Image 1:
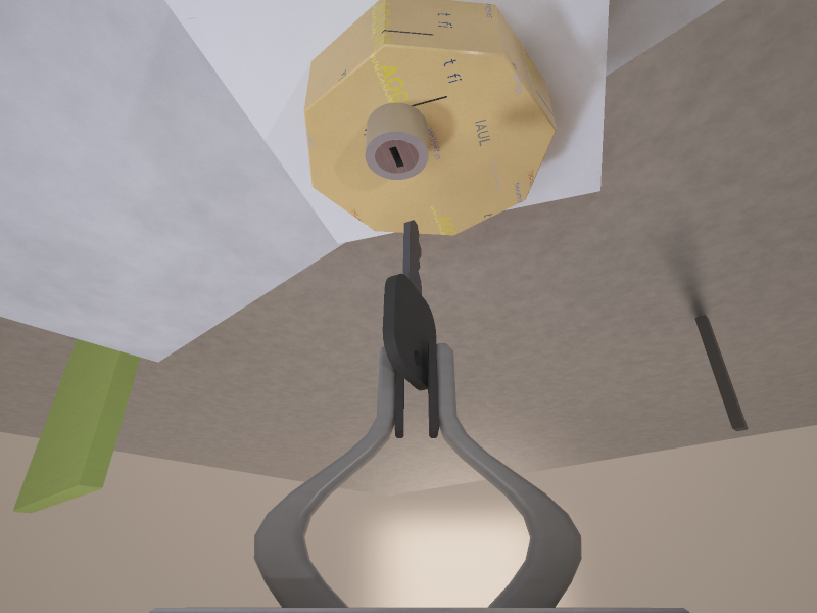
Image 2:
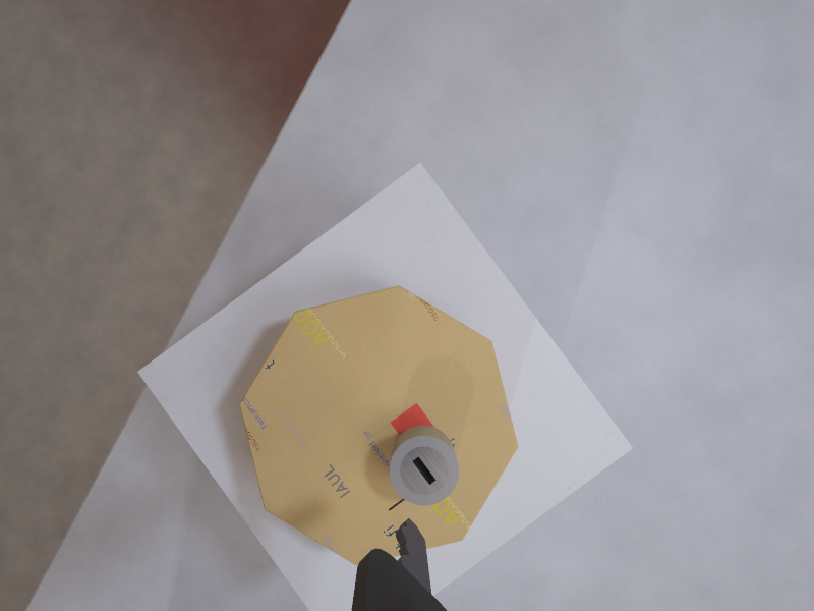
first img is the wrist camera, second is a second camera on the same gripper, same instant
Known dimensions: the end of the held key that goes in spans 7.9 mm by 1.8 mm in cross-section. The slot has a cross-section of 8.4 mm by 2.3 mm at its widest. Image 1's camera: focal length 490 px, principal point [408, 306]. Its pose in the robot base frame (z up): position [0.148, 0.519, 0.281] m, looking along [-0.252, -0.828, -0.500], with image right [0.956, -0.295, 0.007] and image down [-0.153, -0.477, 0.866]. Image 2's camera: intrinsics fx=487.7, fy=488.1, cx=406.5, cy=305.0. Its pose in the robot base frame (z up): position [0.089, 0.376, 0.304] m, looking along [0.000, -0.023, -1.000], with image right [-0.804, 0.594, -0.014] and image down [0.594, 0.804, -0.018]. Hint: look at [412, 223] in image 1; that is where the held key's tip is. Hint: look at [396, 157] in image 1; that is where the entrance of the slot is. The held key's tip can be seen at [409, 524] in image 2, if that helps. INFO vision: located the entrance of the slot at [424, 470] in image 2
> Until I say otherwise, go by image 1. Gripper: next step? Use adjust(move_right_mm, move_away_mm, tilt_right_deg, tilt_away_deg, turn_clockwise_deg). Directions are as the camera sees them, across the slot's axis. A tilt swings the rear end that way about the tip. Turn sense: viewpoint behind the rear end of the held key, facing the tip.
adjust(-4.8, 1.8, 1, 4, 8)

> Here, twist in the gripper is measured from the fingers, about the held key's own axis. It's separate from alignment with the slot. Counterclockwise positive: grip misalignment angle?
+25°

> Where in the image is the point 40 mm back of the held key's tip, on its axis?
[412, 346]

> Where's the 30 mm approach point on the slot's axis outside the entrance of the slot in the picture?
[396, 231]

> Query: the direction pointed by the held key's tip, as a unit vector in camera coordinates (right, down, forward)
[0.01, -0.83, 0.55]

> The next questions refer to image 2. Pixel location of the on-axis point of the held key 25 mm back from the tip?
[413, 591]

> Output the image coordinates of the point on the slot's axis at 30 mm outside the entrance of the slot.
[426, 513]

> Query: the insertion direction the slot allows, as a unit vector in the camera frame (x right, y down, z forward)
[0.01, 0.02, 1.00]

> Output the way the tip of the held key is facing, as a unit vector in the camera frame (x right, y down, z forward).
[-0.02, -0.04, 1.00]

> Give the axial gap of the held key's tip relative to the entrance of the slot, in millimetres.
28.3 mm

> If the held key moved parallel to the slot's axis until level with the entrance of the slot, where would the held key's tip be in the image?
[410, 482]

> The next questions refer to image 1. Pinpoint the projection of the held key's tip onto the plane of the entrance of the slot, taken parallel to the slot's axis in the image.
[411, 152]
